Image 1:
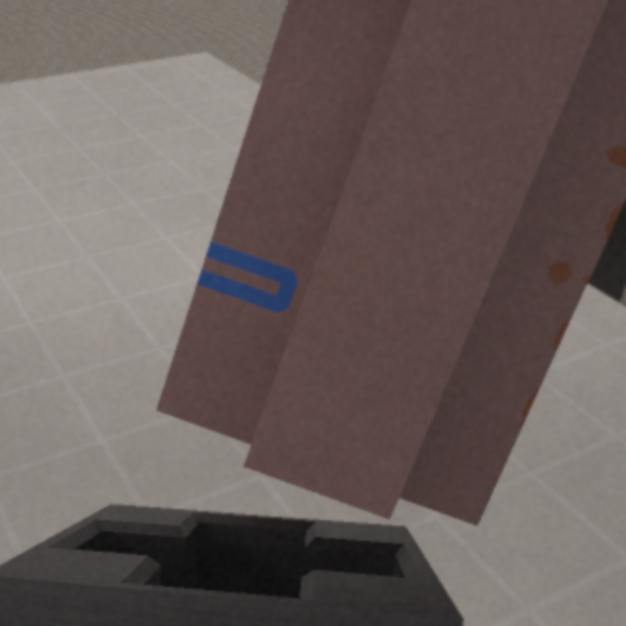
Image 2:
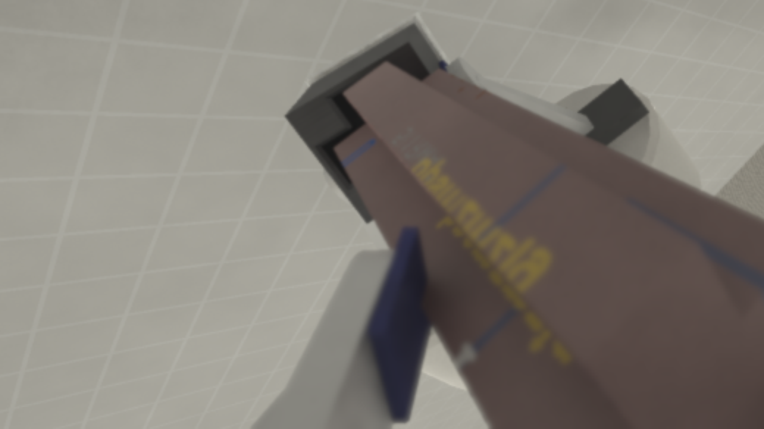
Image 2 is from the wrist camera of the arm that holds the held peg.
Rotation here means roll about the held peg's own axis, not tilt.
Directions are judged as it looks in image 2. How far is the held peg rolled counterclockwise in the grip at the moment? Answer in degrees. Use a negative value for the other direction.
31.7
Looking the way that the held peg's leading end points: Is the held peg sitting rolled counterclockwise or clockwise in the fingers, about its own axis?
counterclockwise
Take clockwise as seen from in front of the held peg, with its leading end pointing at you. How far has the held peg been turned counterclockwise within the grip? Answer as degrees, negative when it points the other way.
-31.7
